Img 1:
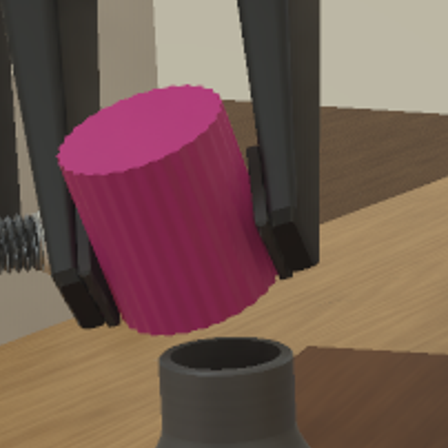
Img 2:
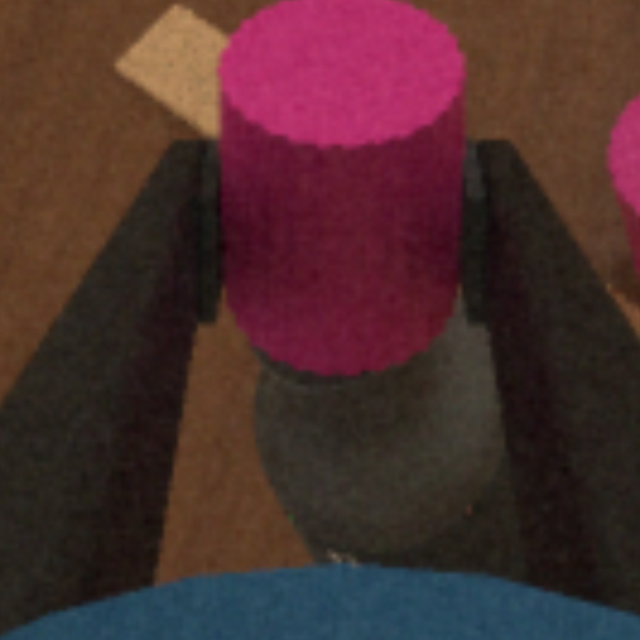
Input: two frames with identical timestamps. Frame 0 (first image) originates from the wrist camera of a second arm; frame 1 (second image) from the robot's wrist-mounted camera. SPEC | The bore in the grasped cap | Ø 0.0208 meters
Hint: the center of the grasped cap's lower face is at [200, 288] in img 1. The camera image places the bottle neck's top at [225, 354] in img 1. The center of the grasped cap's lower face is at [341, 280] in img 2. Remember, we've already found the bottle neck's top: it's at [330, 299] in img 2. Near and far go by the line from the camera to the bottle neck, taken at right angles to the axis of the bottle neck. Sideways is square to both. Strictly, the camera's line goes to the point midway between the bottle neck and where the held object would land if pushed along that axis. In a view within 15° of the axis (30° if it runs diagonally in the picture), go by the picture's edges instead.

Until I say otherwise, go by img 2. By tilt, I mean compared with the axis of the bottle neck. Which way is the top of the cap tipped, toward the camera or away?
away
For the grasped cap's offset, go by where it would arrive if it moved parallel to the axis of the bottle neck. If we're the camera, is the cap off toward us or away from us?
toward us
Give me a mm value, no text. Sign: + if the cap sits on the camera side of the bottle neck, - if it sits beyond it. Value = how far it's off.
4.7
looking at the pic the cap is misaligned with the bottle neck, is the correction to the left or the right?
to the left
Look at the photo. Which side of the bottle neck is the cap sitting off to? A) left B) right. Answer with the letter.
B
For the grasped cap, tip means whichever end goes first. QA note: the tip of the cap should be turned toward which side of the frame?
Right
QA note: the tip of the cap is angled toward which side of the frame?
Left
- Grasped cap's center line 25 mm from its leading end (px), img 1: [144, 142]
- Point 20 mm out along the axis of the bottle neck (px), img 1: [218, 221]
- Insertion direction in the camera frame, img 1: [0.06, 0.95, 0.29]
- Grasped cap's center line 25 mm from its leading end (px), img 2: [341, 82]
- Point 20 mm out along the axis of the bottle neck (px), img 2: [281, 197]
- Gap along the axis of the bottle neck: 9.2 mm
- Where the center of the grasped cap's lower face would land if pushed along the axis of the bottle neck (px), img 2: [362, 326]
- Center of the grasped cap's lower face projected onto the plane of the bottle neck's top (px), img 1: [203, 347]
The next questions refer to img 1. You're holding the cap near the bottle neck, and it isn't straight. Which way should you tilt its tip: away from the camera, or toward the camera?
toward
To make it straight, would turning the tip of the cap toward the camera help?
Yes
